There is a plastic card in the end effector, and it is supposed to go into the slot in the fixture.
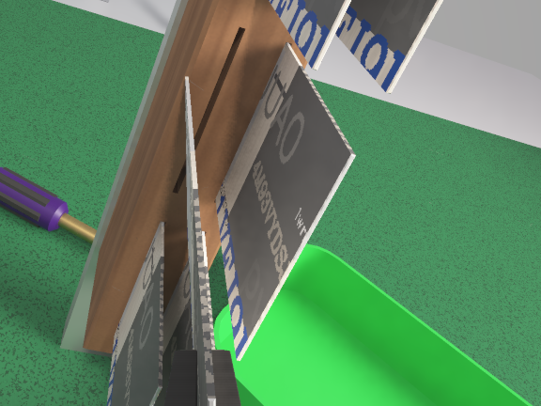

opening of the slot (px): x=206, y=116
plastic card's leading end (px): x=187, y=160
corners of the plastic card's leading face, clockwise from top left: x=185, y=80, x=188, y=80, x=190, y=229, x=187, y=229
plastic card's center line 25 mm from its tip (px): x=191, y=219
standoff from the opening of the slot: 0.1 mm
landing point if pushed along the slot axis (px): x=187, y=160
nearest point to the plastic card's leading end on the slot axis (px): x=206, y=116

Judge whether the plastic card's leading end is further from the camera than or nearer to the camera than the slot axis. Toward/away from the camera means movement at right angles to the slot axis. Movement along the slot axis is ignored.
further

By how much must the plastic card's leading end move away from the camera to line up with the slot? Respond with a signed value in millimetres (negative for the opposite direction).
-14.0

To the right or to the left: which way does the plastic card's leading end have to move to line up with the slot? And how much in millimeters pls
6.4 mm right

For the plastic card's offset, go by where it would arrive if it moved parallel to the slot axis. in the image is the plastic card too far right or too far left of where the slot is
too far left

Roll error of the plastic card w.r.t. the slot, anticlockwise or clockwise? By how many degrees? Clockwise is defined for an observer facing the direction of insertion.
20° anticlockwise

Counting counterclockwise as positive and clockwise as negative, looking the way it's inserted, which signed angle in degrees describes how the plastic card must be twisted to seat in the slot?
-20°
